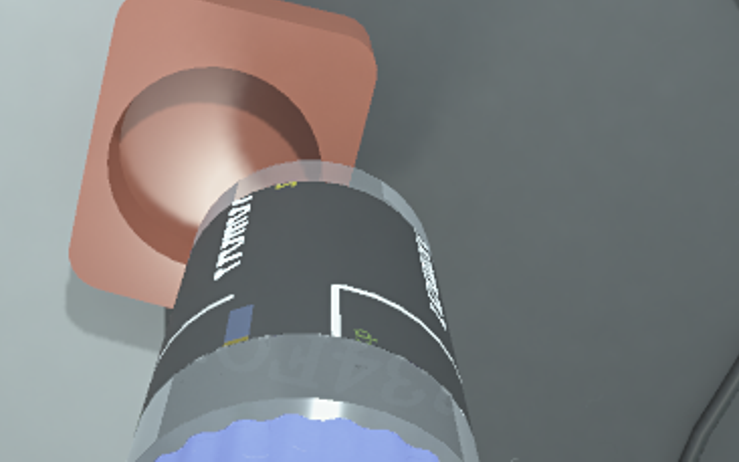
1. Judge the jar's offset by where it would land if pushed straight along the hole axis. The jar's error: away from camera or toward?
Away from the camera.
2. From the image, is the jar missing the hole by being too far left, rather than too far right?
No
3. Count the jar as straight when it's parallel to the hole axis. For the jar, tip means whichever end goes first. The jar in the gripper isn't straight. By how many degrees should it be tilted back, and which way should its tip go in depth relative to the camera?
3°, tip away from the camera
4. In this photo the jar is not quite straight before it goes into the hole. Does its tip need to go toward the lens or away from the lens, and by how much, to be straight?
Away from the lens, 3°
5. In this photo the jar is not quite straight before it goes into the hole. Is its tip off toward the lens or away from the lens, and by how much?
Toward the lens, 3°
